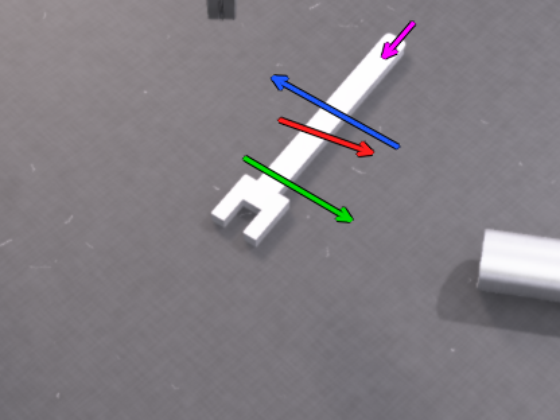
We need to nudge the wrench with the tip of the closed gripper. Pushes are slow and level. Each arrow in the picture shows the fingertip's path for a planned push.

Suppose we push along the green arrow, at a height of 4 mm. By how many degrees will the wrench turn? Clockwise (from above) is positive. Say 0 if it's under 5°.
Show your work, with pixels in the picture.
The push goes from [245, 158] to [349, 219].
In the picture, it goes mostly right.
The center of mass is at [311, 140].
The push's line passes below the center of mass.
Pushing right, below the center of mass, turns it counterclockwise.
Answer: -39
